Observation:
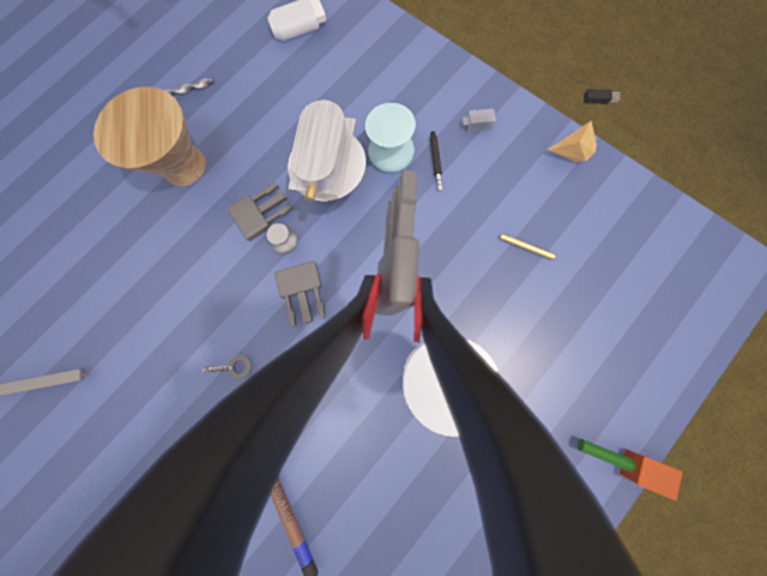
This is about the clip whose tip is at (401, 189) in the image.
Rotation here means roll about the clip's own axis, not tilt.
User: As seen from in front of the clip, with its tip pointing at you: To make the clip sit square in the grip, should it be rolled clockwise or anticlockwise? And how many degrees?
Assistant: 14° clockwise

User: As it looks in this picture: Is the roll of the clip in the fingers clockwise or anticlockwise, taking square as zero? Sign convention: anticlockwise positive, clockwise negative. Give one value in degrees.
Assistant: -14

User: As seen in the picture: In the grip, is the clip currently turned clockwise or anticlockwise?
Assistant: Clockwise
